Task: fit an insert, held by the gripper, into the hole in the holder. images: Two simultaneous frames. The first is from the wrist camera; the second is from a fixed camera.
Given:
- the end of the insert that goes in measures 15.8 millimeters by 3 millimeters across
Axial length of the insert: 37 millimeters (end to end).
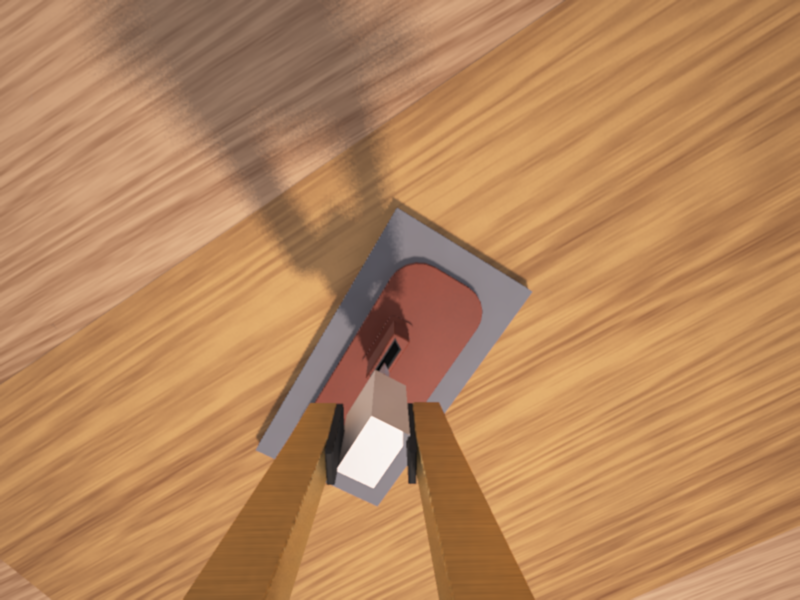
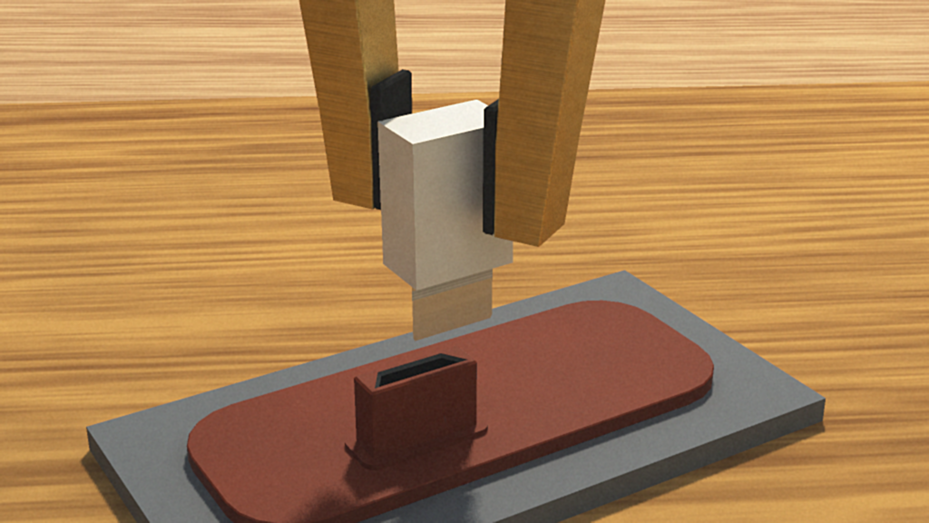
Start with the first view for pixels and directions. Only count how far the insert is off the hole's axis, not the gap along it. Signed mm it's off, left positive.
3.3 mm
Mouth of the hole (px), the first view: [387, 360]
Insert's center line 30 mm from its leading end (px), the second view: [446, 164]
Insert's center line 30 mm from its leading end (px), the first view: [373, 435]
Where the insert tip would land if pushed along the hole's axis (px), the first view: [377, 373]
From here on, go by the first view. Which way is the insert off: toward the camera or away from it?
Away from the camera, 5.4 mm.
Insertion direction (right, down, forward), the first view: [-0.02, -0.29, 0.96]
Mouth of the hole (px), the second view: [416, 368]
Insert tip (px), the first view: [377, 382]
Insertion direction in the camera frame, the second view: [0.00, 0.90, 0.45]
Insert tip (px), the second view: [448, 325]
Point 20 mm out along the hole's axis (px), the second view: [414, 263]
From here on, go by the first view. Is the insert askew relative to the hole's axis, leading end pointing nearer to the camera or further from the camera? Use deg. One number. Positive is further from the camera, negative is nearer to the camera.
0
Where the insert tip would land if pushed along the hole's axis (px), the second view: [449, 359]
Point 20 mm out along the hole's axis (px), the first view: [386, 388]
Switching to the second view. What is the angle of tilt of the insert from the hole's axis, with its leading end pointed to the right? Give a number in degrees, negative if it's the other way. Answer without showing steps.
0
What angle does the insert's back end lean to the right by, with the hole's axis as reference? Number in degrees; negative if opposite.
0
